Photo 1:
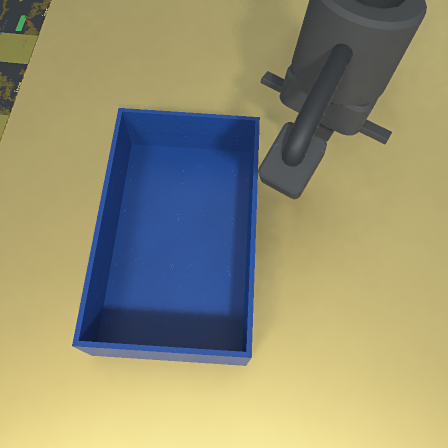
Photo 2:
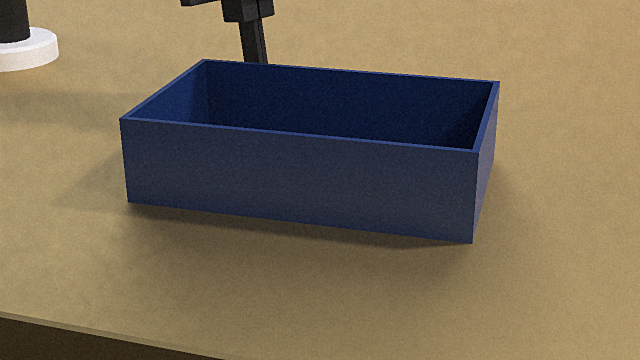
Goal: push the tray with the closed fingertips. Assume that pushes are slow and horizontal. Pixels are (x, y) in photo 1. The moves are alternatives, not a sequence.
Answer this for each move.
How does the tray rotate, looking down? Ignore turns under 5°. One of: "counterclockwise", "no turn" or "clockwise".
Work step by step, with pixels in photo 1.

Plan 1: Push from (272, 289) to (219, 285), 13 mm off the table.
Center of mass: (180, 234)
Looking along the push, its line passes 43 mm left of the center of mass.
Pushing on the left turns it clockwise.
Answer: clockwise

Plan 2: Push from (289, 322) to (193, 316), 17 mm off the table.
Center of mass: (180, 234)
Looking along the push, its line passes 72 mm left of the center of mass.
Pushing on the left turns it clockwise.
Answer: clockwise

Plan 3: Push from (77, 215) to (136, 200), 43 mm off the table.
Center of mass: (180, 234)
Looking along the push, its line passes 32 mm left of the center of mass.
Pushing on the left turns it clockwise.
Answer: clockwise
